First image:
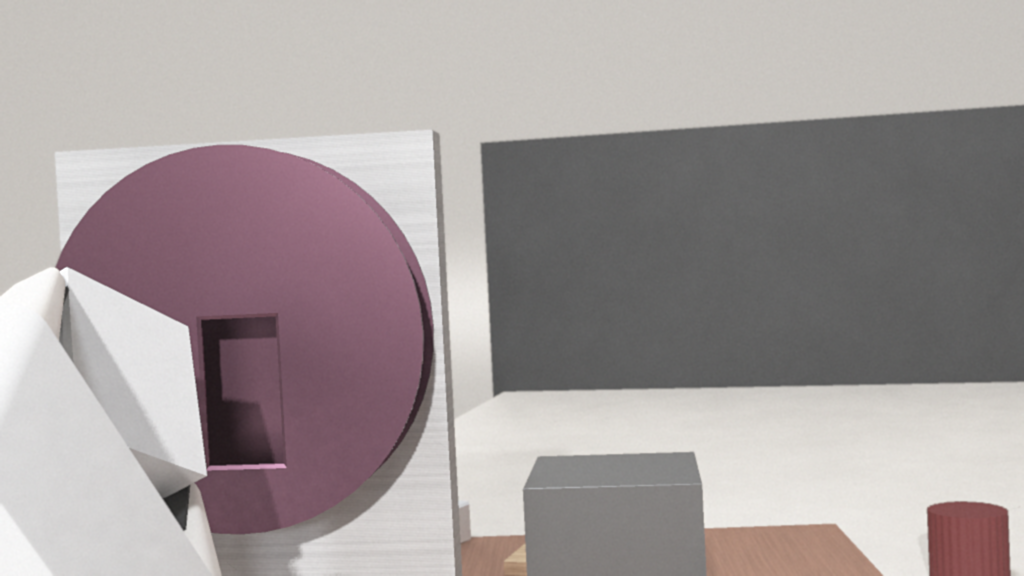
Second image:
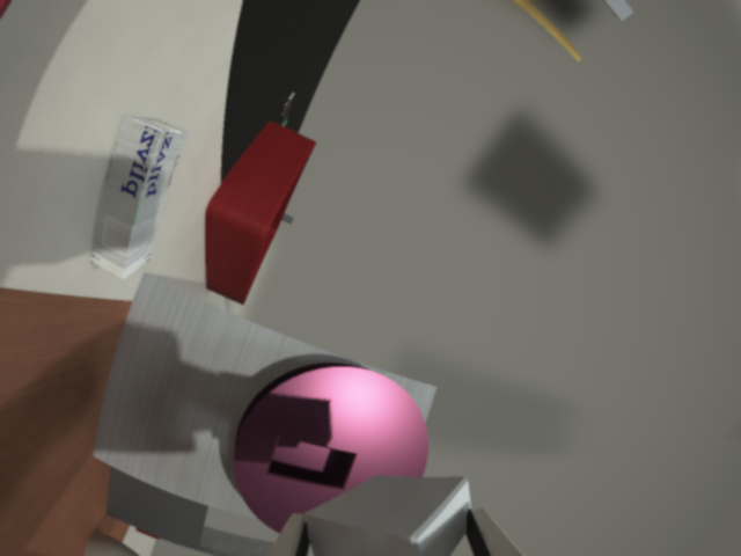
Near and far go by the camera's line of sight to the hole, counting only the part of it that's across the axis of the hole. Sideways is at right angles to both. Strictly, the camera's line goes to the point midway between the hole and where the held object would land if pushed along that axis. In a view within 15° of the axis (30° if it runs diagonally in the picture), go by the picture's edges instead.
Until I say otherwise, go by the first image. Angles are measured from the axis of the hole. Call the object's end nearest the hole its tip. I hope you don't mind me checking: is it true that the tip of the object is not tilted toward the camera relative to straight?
No
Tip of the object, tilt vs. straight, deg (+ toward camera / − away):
15°
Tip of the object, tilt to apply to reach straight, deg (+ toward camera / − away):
-15°
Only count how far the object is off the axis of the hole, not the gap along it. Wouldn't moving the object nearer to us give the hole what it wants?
Yes
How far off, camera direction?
0.9 mm too far from the camera.
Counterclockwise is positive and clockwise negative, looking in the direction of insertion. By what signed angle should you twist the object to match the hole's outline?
-22°
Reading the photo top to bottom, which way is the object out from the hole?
Toward the top
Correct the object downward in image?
Yes
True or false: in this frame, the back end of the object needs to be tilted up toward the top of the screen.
False
